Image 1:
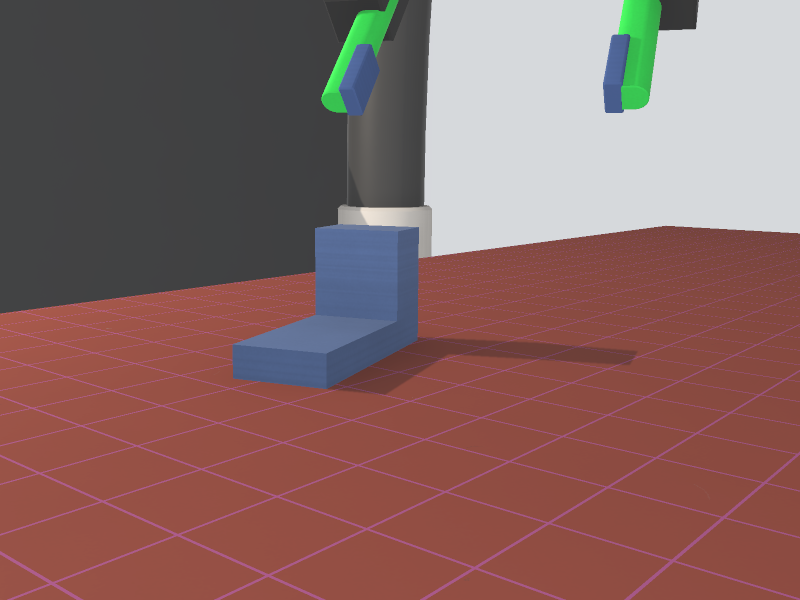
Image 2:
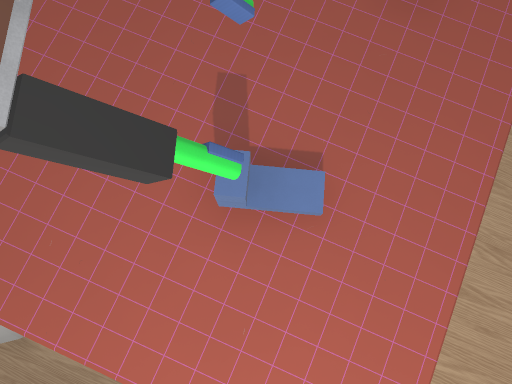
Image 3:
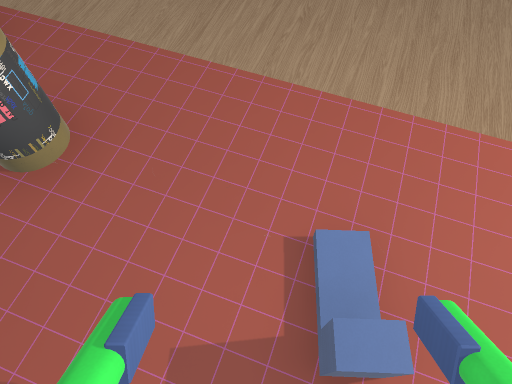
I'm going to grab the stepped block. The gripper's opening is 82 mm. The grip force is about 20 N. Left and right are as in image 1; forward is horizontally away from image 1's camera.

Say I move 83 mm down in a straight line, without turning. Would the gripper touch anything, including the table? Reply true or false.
true
